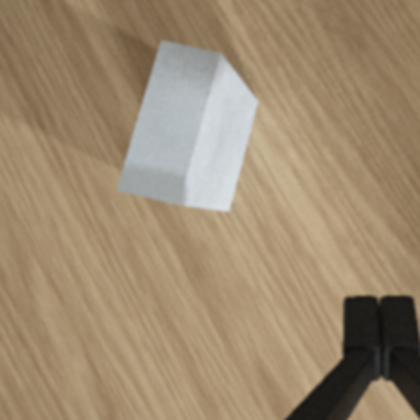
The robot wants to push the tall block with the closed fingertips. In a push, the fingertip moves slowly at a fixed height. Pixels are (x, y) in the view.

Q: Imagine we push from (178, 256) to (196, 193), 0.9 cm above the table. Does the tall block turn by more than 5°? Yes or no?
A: No
